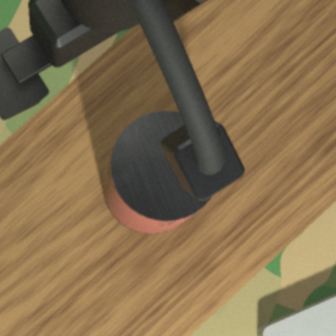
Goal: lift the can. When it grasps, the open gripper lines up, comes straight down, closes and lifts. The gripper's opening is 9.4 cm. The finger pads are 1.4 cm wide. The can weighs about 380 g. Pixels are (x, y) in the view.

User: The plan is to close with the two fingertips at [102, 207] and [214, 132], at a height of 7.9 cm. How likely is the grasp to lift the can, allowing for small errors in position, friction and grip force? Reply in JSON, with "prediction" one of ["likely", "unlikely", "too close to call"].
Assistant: {"prediction": "likely"}
